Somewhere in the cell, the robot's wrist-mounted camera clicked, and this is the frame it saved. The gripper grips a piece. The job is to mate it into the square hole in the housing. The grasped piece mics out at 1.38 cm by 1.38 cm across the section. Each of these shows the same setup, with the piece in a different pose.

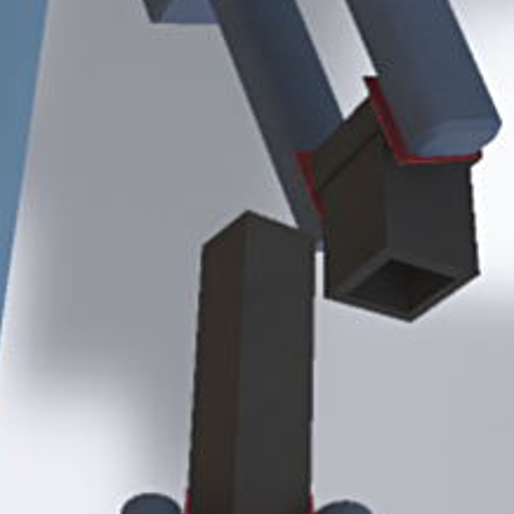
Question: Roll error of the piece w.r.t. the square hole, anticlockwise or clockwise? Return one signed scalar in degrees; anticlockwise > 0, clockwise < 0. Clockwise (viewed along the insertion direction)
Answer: -5
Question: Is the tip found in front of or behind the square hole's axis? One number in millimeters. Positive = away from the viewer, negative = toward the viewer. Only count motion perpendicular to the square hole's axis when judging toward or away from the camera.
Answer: -18.3
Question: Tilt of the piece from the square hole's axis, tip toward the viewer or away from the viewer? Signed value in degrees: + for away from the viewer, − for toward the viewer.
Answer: -3
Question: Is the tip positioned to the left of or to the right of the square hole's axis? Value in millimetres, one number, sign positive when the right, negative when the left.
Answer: -24.0
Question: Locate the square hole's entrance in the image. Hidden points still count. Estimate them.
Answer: (399, 287)
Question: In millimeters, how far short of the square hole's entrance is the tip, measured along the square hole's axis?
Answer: 0.6 mm

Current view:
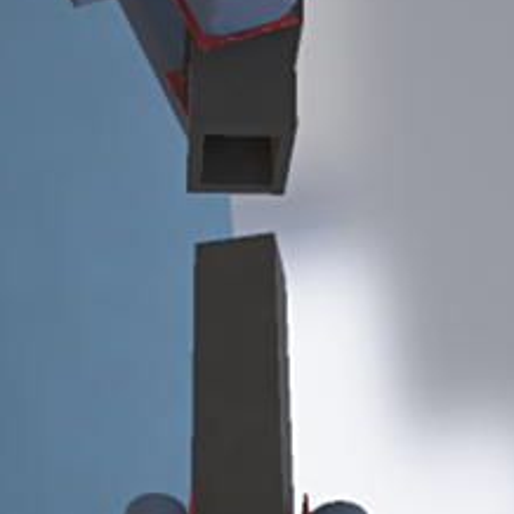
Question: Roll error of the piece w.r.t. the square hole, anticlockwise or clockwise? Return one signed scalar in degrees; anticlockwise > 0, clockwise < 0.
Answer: 15
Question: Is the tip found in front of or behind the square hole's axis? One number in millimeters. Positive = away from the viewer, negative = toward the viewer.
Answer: -5.1
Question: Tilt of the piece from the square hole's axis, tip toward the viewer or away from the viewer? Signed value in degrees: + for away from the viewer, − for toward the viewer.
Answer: 3
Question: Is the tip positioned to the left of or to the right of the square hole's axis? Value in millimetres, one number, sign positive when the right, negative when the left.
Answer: 0.5
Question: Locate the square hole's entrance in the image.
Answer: (239, 161)
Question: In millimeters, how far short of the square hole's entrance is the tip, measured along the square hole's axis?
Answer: 26.5 mm

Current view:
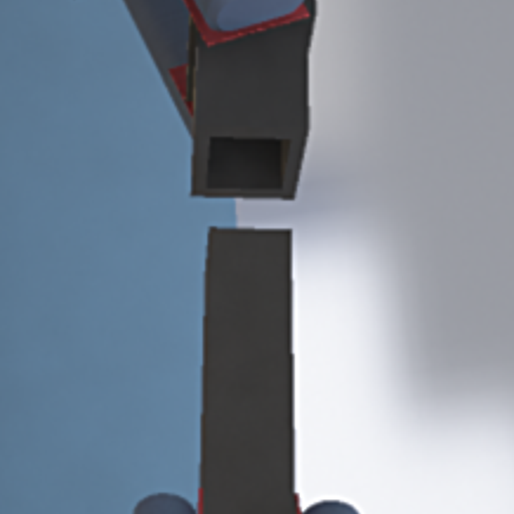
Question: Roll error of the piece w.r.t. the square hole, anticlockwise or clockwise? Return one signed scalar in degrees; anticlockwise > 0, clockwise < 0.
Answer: 0
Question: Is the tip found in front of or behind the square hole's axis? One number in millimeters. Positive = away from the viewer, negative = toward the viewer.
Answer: 0.0
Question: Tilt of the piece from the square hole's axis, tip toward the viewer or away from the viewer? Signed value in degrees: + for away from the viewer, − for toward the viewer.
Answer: 0
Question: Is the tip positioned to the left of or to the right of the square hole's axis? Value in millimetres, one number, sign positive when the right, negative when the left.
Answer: 0.0
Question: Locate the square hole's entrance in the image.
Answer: (247, 164)
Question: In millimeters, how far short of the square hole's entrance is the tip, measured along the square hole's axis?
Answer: 18.6 mm

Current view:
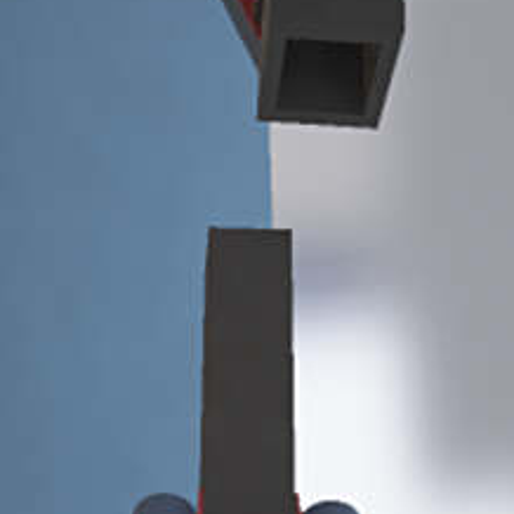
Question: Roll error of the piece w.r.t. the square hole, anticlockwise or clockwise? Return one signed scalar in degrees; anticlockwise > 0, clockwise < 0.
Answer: 0
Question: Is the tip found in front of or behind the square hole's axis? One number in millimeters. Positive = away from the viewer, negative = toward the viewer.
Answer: 26.4
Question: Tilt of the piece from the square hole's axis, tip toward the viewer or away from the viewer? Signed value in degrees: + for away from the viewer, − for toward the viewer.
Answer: -4
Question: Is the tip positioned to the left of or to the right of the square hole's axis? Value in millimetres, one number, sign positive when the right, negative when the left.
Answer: -11.6
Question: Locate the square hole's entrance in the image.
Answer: (326, 78)
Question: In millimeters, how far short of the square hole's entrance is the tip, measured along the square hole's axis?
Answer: 12.6 mm
